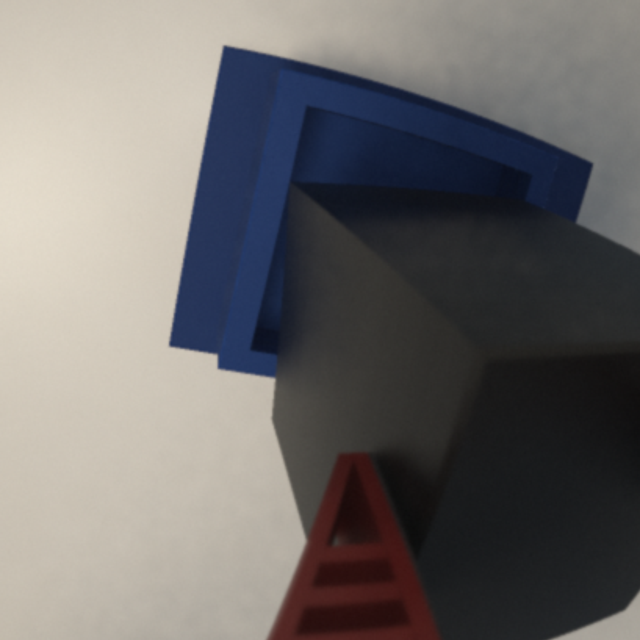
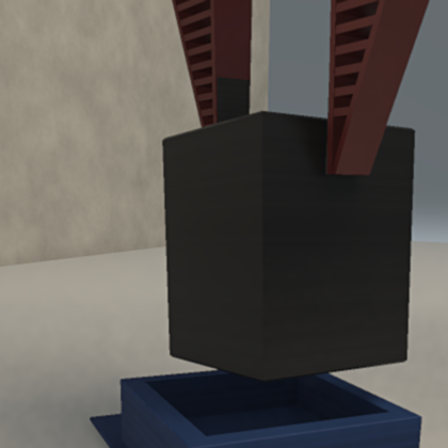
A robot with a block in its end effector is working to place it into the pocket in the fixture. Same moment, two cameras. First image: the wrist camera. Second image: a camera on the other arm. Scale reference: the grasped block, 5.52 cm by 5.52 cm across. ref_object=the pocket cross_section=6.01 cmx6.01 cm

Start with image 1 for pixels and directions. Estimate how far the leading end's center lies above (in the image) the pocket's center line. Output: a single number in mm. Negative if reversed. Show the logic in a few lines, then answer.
Leading end at (399, 309), pocket at (397, 260)
Gap along the axis ≈ 11.6 mm
Pushed straight in, it lands at (384, 291)
Its miss has a component of 31.2 px toward the bottom of the picture
Scale that way ≈ 3.93 px/mm
Offset = 31.2 / 3.93 = 7.9 mm
Answer: -7.9
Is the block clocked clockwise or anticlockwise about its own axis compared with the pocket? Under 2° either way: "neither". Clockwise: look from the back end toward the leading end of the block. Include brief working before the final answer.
Across its leading end, its midline runs from (380, 409) to (416, 191)
Matched to the pocket, that would run from (363, 409) to (434, 194)
So it's rolled about 10° anticlockwise
Answer: anticlockwise
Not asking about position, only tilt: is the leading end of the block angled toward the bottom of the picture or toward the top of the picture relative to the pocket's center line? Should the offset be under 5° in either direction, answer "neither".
neither
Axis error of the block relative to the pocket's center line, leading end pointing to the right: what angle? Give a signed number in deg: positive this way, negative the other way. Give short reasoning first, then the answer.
Leading end at (399, 309)
50 mm back along its center line: (518, 445)
If it were straight, that would be at (500, 443)
The difference has a component of 20.3 px to the right
At about 5.48 px/mm, that's 20.3 / 5.48 = 3.7 mm
Its back end leans asin(3.7 / 50) = 4° that way, so its leading end points to the left
Answer: -4
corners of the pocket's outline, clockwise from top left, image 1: (306, 105), (532, 175), (458, 384), (249, 350)
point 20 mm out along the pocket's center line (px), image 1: (427, 289)
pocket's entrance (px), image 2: (259, 395)
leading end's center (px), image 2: (284, 359)
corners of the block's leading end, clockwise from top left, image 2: (172, 357), (299, 343), (403, 362), (264, 382)
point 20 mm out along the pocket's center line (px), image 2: (261, 335)
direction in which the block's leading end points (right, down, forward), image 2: [0.01, 0.98, 0.20]
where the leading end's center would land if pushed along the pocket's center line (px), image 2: (283, 393)
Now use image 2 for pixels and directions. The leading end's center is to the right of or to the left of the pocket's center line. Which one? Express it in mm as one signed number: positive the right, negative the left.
+7.8
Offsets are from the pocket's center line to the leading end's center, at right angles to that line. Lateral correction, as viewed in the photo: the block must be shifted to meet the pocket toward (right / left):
Left
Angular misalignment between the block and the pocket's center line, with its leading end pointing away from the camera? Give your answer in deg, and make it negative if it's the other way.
-4
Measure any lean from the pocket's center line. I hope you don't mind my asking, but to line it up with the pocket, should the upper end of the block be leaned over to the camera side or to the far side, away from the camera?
Camera side
